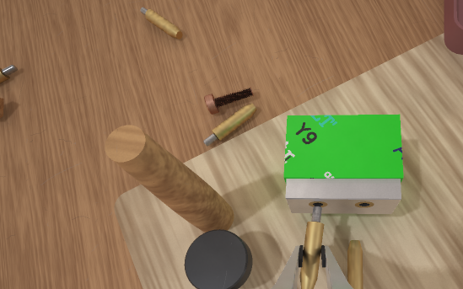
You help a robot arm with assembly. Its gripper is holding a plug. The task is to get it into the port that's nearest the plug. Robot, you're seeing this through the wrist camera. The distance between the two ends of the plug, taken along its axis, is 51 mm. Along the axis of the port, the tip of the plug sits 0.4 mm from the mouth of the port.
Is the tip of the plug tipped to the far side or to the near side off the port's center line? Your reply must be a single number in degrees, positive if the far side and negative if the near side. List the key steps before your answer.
If it were straight, the plug would be seen about 71° from end-on
It's seen about 74° from end-on
Its back end leans 74 - 71 = 3° to the far side, so its tip points to the near side
Final answer: -3
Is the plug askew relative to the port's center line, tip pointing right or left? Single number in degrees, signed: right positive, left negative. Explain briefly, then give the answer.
Tip at (317, 206)
30 mm back along its center line: (311, 254)
If it were straight, that would be at (316, 254)
The difference has a component of 5.2 px left
At about 1.7 px/mm, that's 5.2 / 1.7 = 3.1 mm
Its back end leans asin(3.1 / 30) = 6° that way, so its tip points right
Final answer: 6
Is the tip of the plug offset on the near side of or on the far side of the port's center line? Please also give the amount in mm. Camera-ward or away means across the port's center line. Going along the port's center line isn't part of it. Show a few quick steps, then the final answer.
Tip at (317, 206), port at (318, 204)
Gap along the axis ≈ 0.4 mm
Pushed straight in, it lands at (317, 205)
Its miss has a component of 1.3 px to the far side
Scale that way ≈ 0.53 px/mm
Offset = 1.3 / 0.53 = 2.5 mm
Final answer: 2.5 mm to the far side
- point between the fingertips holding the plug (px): (312, 248)
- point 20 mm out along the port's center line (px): (317, 236)
